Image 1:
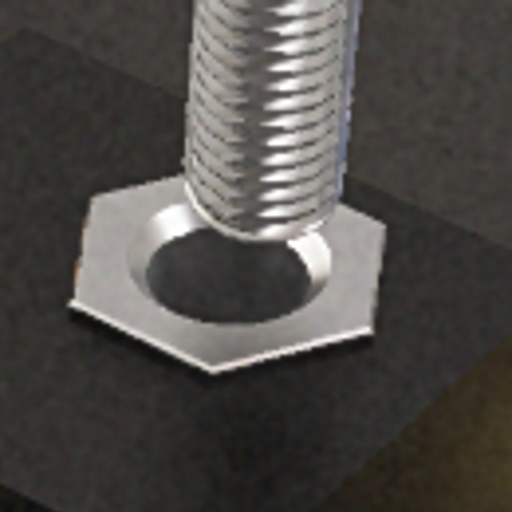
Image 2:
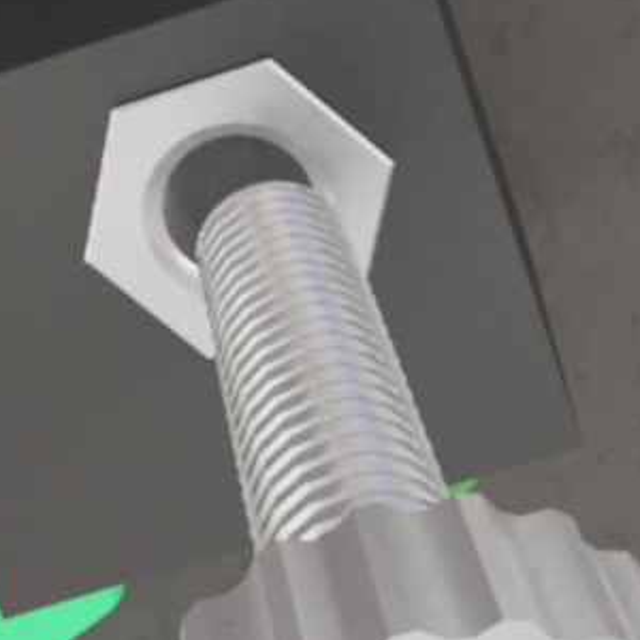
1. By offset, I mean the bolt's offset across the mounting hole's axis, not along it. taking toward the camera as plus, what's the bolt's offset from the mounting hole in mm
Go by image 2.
+1.1 mm
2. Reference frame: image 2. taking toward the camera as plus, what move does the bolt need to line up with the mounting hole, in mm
-1.1 mm
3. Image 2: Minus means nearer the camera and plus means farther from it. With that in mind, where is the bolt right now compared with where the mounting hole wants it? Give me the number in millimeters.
-1.1 mm
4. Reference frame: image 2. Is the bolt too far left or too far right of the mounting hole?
right
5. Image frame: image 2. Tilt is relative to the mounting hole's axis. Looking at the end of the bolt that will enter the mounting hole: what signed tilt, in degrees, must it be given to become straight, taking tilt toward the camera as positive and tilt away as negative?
-5°
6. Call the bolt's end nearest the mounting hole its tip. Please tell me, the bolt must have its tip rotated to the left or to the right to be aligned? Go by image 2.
To the right.
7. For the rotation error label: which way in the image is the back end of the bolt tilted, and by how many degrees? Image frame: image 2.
Right, 10°
